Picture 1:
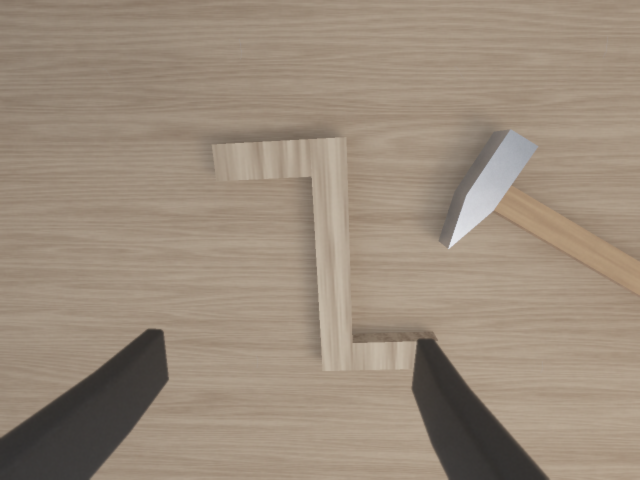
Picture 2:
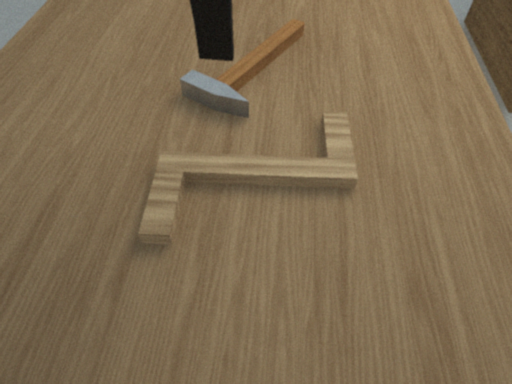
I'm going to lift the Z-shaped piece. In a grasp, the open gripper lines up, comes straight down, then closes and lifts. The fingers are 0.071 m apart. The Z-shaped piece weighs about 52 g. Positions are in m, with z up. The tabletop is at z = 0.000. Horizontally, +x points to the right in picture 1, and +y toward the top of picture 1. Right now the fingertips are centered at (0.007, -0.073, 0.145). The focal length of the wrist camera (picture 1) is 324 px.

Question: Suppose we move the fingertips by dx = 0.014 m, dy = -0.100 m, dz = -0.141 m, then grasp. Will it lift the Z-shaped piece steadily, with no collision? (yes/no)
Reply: no

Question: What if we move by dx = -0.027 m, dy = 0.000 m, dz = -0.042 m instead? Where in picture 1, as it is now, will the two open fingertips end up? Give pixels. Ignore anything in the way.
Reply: (151, 294) and (321, 300)

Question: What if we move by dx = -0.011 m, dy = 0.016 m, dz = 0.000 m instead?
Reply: (119, 305) and (375, 314)
